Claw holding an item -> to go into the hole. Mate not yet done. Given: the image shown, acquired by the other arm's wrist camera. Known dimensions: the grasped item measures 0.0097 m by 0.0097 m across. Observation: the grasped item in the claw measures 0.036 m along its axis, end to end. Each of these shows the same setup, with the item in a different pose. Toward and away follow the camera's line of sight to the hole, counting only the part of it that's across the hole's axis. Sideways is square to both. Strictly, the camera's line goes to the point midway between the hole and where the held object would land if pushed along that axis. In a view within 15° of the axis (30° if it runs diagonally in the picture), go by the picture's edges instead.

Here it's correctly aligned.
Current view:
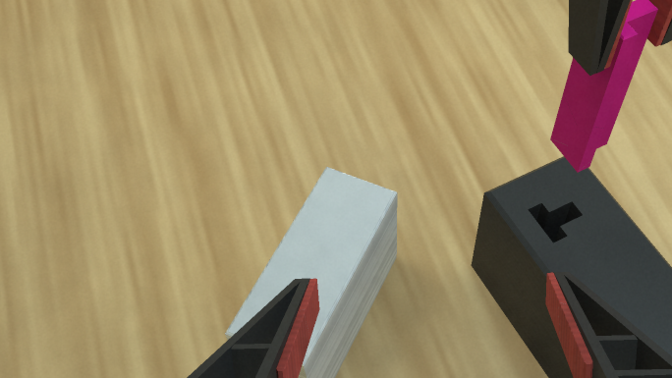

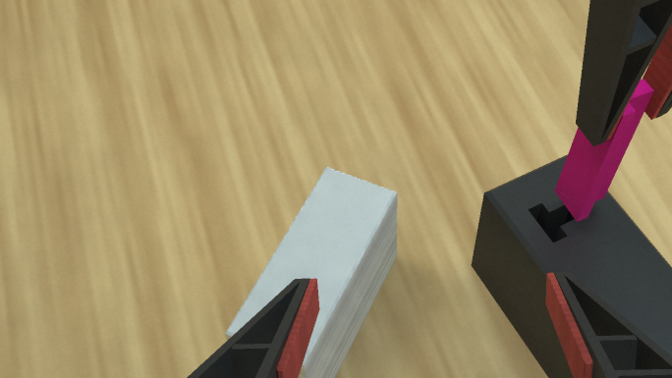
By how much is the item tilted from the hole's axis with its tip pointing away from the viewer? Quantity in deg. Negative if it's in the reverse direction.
-2.2
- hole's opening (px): [559, 217]
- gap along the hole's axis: 2.8 mm

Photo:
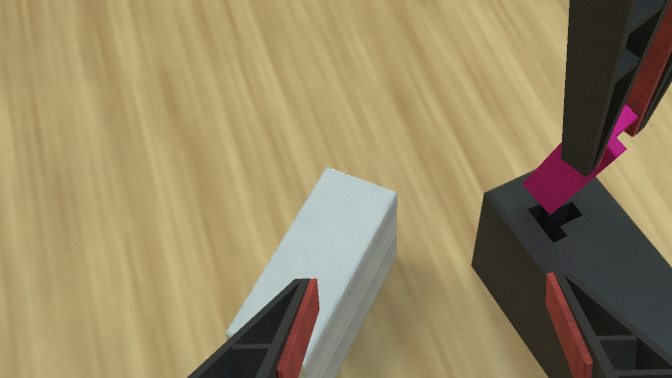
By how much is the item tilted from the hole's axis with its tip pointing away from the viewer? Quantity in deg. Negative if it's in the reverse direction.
12.1
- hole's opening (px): [559, 217]
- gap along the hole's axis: 4.2 mm

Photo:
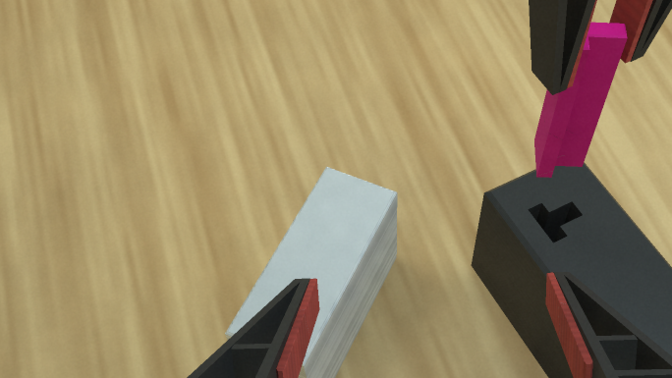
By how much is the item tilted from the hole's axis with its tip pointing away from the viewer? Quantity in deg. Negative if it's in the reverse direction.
0.0
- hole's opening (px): [559, 217]
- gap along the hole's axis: 22.1 mm

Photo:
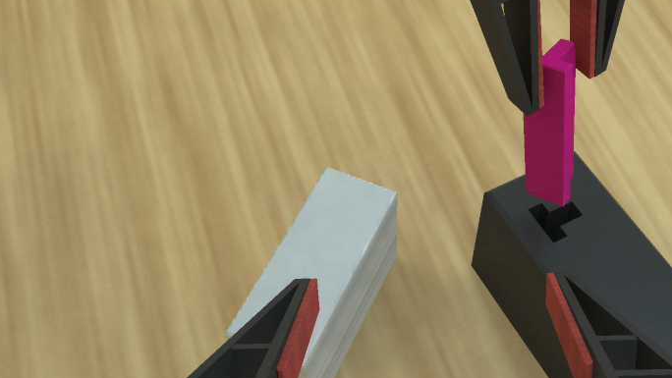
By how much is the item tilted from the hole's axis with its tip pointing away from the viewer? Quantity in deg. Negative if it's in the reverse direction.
-8.1
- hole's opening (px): [559, 217]
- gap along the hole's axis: 6.9 mm

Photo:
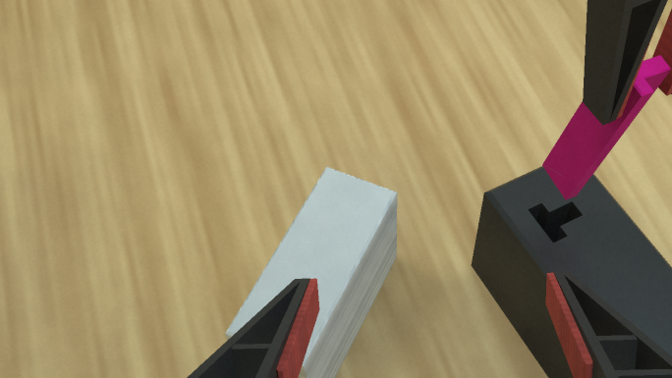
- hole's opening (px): [559, 217]
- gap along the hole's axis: 13.8 mm

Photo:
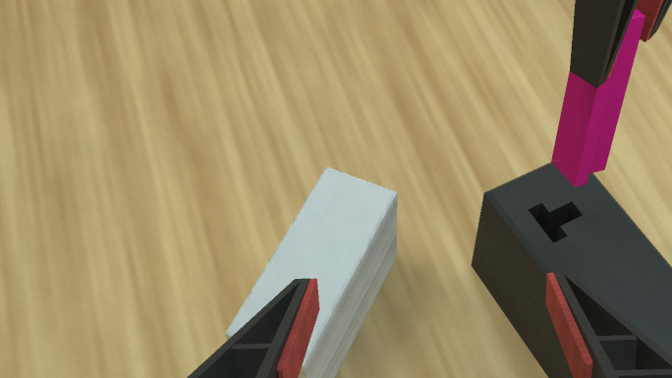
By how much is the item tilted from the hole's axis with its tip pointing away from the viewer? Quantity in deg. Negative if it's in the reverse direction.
-15.4
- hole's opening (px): [559, 217]
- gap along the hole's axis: 16.4 mm
